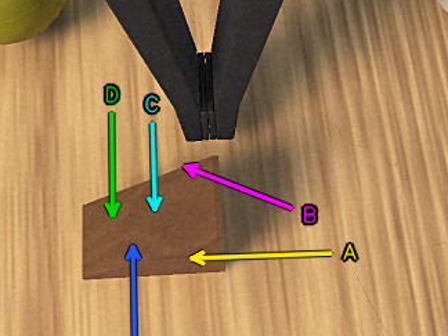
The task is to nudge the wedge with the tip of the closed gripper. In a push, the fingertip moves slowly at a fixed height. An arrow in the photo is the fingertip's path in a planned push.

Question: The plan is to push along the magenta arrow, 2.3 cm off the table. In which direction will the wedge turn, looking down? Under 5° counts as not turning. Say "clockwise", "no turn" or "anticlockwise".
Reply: anticlockwise
